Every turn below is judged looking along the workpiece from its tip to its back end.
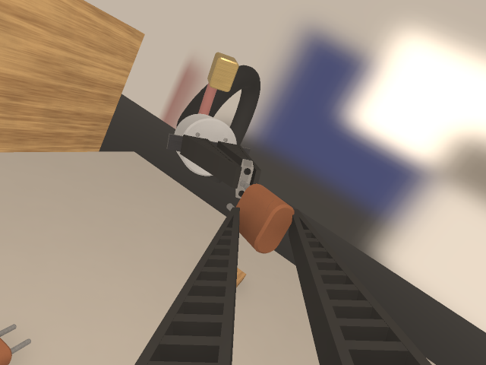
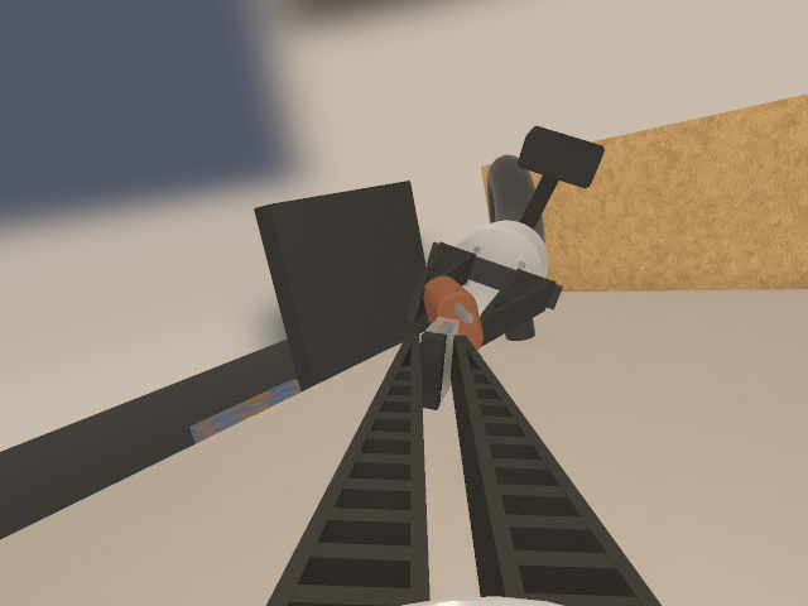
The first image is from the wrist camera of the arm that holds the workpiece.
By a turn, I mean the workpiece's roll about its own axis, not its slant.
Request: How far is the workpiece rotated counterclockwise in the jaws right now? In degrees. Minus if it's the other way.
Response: 32
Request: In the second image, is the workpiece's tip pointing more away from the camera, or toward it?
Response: Toward
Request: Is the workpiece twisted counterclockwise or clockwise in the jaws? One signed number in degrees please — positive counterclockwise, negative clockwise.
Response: 32
